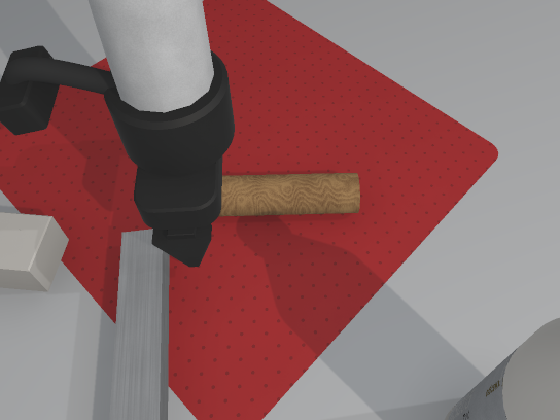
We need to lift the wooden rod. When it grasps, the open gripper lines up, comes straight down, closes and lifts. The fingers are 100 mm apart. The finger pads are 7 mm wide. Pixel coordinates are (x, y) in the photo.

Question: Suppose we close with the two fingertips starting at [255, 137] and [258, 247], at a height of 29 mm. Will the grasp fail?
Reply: Yes.
